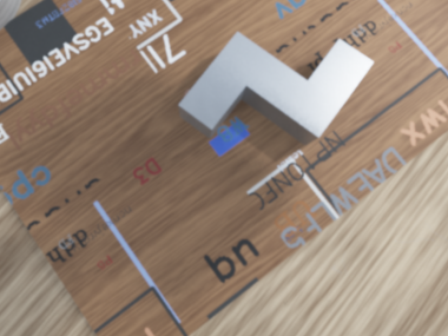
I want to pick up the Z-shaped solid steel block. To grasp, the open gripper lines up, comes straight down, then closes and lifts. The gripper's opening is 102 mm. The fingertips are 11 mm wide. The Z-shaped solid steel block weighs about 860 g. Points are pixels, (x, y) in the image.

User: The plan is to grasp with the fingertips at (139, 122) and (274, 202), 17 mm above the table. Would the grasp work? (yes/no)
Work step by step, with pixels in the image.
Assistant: Way in: clear.
Between the pads: nothing. They close 13 mm to the side of it.
Answer: no
